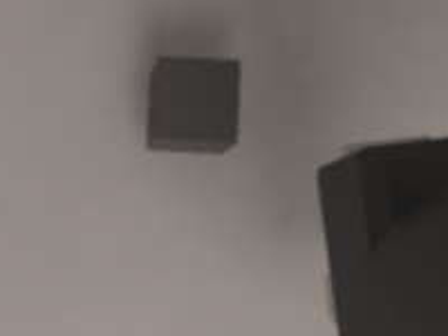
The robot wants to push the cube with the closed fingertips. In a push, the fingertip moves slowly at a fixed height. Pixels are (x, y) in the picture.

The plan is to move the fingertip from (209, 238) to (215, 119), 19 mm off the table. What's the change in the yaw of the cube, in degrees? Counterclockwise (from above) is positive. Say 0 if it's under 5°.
25

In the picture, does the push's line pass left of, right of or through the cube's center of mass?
Right of it

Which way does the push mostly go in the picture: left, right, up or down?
up
